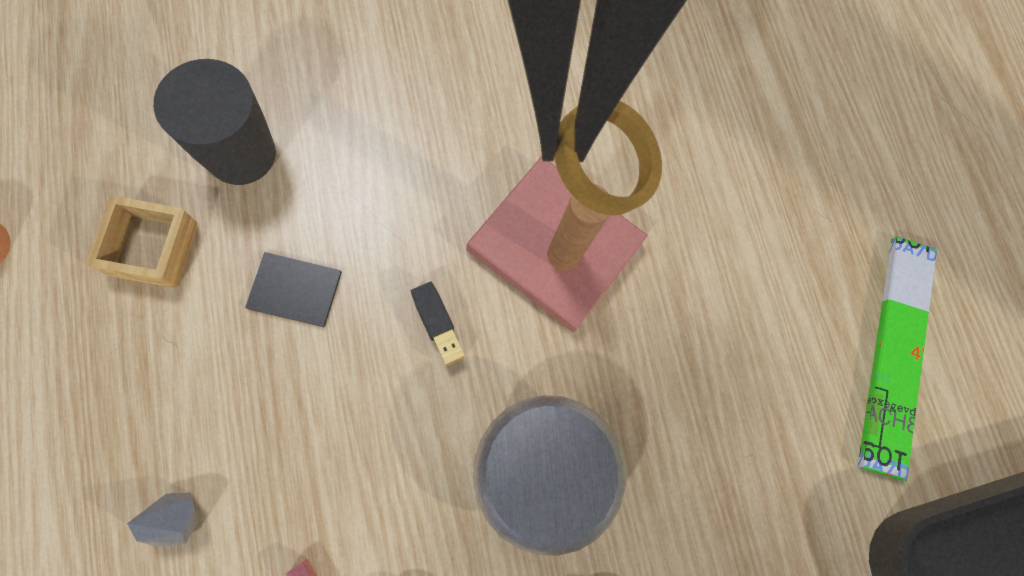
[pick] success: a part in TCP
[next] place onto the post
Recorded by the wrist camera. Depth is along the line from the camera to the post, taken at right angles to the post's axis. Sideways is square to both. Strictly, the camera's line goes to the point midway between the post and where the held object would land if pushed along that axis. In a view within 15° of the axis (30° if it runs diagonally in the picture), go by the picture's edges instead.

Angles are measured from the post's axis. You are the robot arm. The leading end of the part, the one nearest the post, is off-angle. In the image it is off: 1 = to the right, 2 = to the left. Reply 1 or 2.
2
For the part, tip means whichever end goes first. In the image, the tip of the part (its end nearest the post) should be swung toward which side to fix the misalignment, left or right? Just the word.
right
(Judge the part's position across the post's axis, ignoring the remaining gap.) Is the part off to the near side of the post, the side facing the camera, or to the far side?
near
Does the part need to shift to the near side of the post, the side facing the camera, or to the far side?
far
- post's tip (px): (591, 203)
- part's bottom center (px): (602, 160)
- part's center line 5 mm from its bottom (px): (614, 152)
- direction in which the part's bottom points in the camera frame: [-0.45, 0.19, 0.87]
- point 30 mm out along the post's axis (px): (613, 163)
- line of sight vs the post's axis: 25 degrees
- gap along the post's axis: 47.2 mm
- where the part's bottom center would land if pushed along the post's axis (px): (570, 224)
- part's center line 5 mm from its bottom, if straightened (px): (607, 151)
